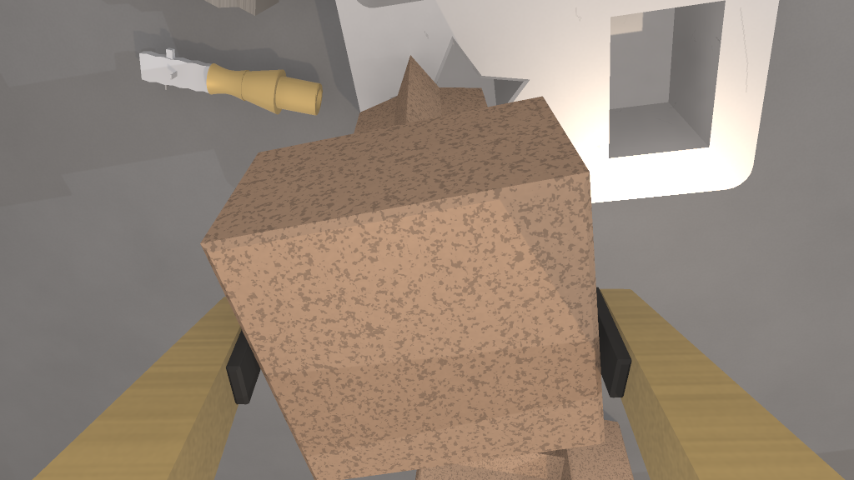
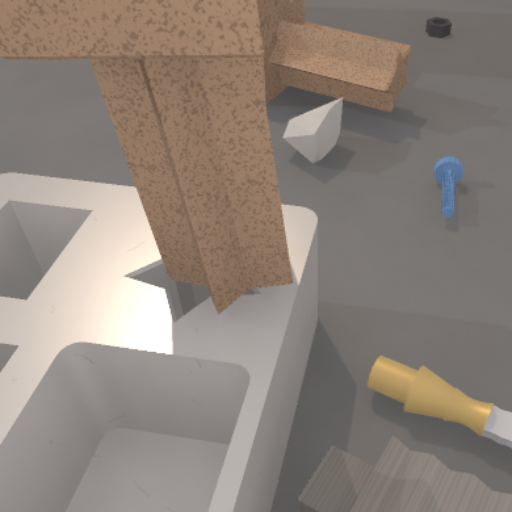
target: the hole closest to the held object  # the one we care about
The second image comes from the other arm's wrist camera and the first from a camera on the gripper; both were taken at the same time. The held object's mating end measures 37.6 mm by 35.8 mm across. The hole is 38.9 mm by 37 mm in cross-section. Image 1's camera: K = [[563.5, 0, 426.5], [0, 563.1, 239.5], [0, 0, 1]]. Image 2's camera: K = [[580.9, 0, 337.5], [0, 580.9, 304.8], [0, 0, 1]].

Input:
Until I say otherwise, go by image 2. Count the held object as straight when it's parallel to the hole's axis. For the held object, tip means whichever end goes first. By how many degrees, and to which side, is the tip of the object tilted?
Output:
4° to the right
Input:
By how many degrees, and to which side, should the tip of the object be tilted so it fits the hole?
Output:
4° to the left
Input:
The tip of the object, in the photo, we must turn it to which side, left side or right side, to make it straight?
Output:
left
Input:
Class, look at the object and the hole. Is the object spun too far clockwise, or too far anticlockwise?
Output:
anticlockwise
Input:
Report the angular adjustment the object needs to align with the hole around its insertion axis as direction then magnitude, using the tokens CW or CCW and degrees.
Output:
CW 3
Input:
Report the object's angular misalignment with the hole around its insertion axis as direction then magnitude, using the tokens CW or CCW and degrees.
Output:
CCW 3
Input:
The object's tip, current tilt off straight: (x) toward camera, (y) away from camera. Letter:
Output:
x
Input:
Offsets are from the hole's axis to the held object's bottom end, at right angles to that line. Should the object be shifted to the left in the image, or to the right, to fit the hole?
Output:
It should be shifted to the left.
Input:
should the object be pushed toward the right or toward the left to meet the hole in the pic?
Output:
toward the left
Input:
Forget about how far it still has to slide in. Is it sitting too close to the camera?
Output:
Yes
